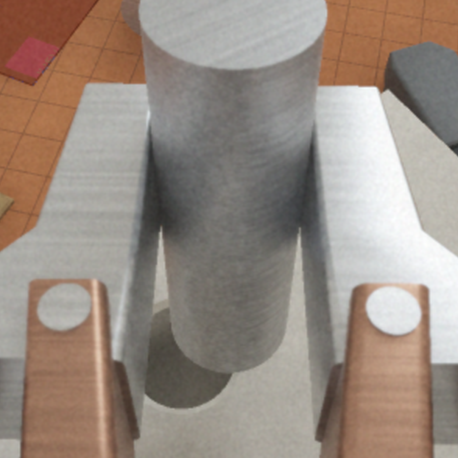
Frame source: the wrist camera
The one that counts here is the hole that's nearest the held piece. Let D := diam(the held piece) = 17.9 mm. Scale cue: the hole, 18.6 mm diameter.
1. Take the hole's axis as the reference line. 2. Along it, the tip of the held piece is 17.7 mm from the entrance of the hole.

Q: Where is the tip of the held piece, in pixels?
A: [229, 318]

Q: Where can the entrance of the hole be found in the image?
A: [183, 352]

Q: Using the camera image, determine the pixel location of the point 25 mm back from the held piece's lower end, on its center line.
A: [230, 220]

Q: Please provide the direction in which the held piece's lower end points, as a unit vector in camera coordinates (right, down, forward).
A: [-0.01, 0.68, 0.74]

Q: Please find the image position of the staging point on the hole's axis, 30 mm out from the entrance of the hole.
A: [173, 283]

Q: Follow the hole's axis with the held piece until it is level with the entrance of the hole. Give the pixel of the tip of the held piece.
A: [228, 355]

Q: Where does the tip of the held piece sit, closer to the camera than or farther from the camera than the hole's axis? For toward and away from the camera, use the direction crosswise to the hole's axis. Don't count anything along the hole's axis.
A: closer

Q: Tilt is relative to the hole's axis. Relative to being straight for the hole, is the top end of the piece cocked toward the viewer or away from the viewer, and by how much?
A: Away from the viewer, 9°

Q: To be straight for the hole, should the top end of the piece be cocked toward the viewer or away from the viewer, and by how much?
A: Toward the viewer, 9°

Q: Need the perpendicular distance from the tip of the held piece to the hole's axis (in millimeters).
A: 7.9
